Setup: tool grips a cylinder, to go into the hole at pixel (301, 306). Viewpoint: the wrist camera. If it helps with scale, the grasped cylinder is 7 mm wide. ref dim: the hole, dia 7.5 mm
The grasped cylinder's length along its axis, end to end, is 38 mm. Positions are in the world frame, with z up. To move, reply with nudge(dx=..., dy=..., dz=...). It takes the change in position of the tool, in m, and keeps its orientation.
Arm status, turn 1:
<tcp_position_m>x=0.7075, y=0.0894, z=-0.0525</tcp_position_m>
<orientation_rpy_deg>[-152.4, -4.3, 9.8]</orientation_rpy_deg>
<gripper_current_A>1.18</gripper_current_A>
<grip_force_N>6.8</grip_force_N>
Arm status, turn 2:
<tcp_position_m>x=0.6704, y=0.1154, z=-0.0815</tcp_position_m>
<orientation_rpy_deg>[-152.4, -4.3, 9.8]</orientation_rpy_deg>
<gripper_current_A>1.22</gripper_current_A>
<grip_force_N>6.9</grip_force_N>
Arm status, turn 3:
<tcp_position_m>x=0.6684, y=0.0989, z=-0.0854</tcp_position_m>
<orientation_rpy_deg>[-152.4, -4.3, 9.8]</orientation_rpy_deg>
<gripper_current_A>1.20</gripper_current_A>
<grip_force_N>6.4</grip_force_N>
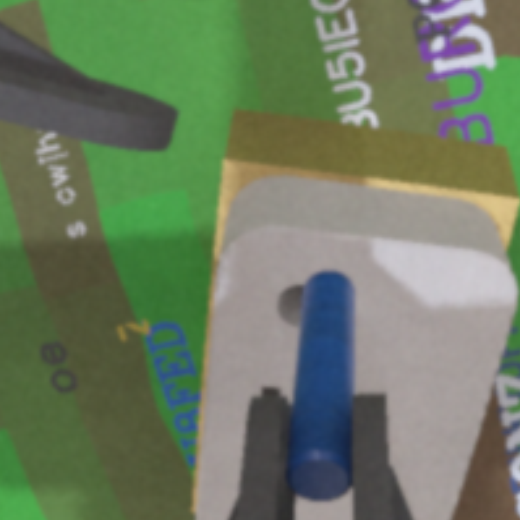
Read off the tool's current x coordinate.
0.6684 m

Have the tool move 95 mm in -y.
nudge(dx=0.0000, dy=-0.0950, dz=0.0000)
